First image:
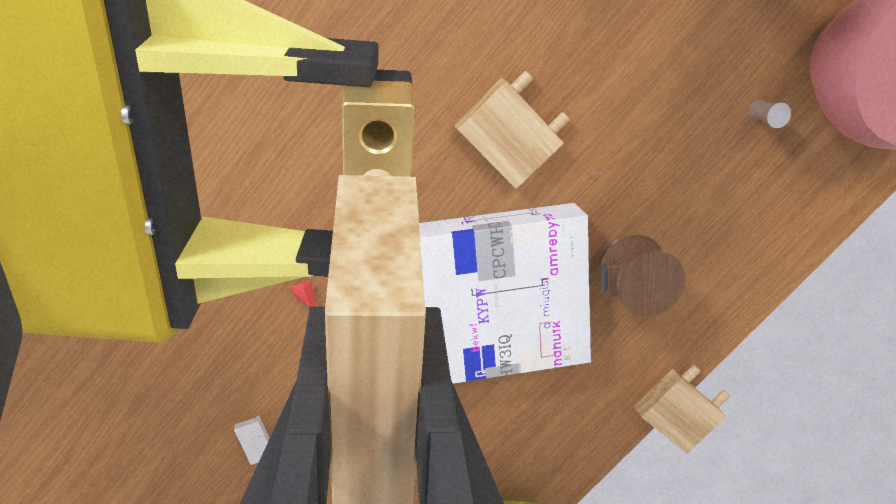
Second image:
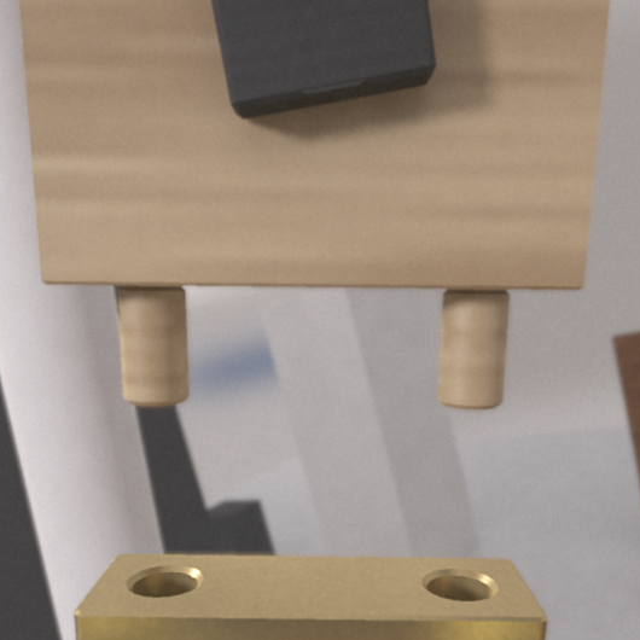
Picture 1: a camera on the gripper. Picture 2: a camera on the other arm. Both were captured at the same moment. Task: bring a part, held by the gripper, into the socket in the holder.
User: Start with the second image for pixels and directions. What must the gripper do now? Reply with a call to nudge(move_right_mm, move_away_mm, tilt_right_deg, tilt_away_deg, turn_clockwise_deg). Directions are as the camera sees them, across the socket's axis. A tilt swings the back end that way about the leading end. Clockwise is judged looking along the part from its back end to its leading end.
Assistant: nudge(0.0, 0.0, 0, 0, 0)
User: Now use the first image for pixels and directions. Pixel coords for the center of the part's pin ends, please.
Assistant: (376, 250)
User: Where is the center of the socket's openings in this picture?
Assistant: (377, 200)
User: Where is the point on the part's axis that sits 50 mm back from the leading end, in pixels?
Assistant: (374, 409)
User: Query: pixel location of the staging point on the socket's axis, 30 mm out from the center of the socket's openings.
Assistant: (376, 268)
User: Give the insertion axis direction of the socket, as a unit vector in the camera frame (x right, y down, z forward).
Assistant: [-0.07, -0.58, 0.81]
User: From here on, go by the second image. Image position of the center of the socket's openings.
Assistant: (312, 582)
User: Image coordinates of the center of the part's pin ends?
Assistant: (313, 403)
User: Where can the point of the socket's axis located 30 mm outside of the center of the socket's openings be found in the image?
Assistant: (313, 342)
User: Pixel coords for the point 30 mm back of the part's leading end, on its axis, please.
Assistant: (315, 131)
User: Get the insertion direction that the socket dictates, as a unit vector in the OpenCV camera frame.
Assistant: [-0.01, 0.98, 0.22]
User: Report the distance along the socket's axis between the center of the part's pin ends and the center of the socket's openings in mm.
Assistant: 22.8 mm
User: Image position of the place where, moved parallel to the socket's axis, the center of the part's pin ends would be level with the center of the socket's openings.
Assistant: (312, 582)
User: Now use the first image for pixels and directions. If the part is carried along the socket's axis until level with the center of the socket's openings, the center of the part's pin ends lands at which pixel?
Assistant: (377, 200)
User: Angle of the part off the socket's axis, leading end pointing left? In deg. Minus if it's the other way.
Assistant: 0
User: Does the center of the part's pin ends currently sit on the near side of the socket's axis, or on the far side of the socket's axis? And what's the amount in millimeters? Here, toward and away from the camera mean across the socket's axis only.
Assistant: 0.0 mm
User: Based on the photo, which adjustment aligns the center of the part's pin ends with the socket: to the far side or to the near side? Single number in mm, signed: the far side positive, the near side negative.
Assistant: 0.0
